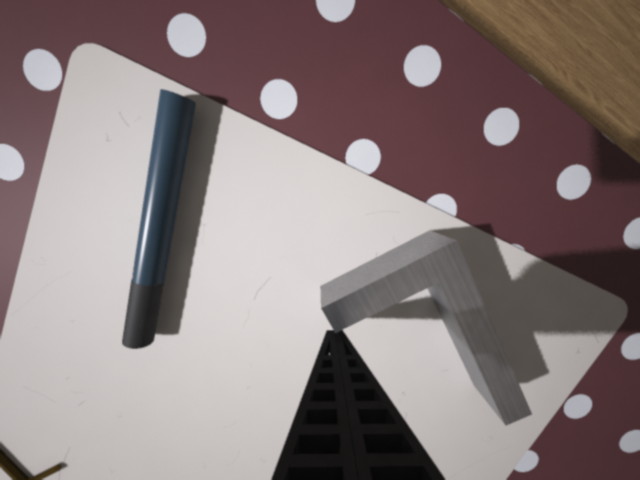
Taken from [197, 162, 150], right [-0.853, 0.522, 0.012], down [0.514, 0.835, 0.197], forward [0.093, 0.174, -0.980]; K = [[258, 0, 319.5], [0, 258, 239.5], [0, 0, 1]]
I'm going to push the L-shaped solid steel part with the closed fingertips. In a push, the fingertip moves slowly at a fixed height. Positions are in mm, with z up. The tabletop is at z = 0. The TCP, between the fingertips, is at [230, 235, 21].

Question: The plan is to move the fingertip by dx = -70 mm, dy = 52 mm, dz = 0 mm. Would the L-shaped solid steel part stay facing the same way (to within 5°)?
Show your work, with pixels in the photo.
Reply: The push goes from [334, 334] to [488, 346].
In the photo, it goes mostly right.
The center of mass is at [435, 311]. Projected to the push's height, it's at [440, 316].
The push's line passes below the center of mass.
Pushing right, below the center of mass, turns it counterclockwise.
Answer: No.

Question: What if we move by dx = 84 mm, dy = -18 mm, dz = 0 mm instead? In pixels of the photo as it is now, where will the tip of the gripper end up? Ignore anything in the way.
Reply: [192, 381]
